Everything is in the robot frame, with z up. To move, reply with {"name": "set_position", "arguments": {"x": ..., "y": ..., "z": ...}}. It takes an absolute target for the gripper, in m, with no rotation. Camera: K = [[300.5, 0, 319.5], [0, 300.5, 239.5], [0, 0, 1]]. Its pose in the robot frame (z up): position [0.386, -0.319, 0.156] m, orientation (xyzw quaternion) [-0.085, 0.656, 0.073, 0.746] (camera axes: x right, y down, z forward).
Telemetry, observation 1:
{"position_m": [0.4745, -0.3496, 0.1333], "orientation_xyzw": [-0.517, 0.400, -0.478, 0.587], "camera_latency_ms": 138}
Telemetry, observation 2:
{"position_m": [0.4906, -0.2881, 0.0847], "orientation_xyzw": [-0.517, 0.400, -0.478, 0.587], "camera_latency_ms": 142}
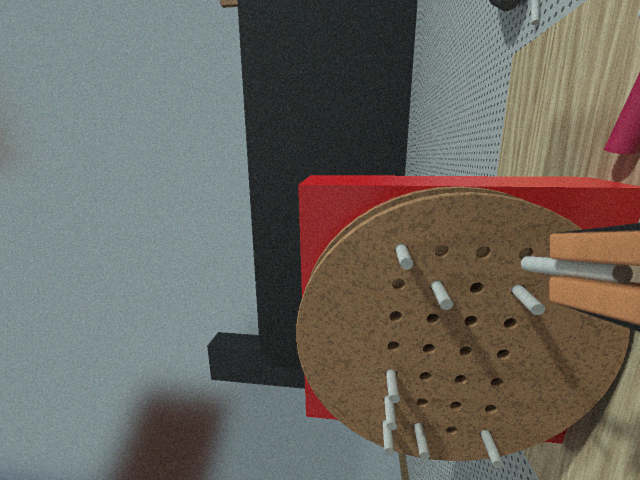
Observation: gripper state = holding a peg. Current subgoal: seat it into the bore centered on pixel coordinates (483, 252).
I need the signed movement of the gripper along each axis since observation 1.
[0.0161, 0.0615, -0.0486]
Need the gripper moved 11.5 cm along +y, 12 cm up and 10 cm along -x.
{"name": "set_position", "arguments": {"x": 0.3906, "y": -0.1731, "z": 0.2047}}
